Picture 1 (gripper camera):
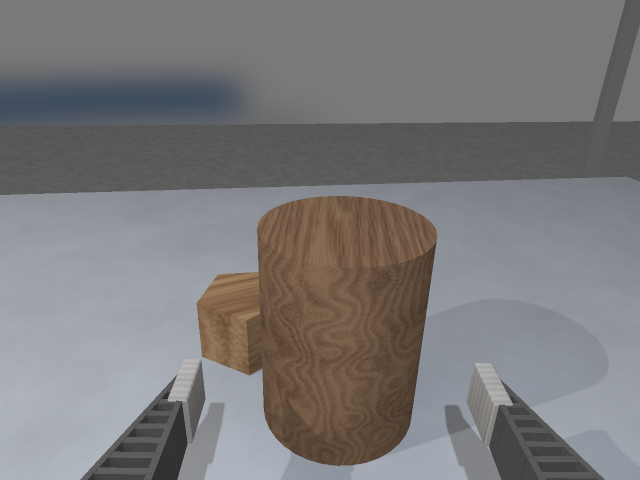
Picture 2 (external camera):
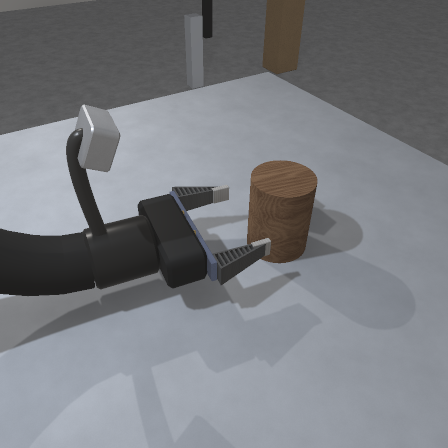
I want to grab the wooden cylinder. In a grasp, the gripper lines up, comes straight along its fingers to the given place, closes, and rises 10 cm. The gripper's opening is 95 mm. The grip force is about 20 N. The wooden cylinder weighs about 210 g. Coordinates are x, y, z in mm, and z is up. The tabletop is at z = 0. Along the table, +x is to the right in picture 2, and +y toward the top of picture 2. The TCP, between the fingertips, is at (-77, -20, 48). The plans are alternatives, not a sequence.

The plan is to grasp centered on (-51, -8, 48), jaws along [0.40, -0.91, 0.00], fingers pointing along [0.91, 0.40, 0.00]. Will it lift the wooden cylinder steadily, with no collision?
Yes.

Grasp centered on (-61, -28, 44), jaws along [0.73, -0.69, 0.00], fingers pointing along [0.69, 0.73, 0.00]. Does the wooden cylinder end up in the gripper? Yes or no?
No

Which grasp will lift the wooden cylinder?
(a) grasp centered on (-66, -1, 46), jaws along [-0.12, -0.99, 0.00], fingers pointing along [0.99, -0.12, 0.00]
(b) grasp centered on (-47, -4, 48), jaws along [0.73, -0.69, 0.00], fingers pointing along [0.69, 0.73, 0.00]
(b)

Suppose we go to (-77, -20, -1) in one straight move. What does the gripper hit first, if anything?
The table
